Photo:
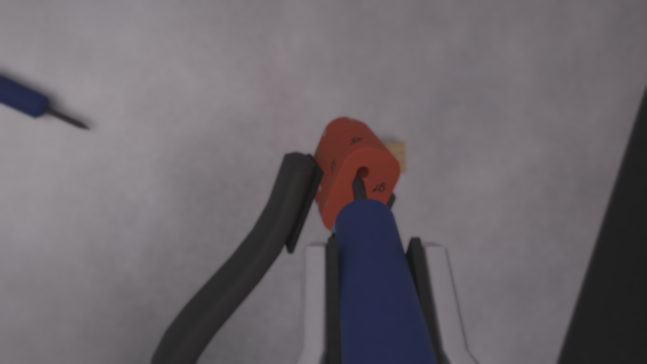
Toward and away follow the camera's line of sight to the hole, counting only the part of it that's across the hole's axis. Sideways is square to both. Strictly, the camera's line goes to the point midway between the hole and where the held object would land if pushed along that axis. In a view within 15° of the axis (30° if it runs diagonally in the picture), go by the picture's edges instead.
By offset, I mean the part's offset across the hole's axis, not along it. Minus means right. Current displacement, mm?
2 mm
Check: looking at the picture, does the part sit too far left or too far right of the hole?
Too far left
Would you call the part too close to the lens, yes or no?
Yes
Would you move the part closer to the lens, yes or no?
No
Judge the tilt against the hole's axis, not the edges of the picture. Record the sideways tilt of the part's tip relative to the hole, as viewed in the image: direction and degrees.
Right, 9°
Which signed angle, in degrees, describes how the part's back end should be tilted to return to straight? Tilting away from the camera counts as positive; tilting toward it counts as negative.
+6°
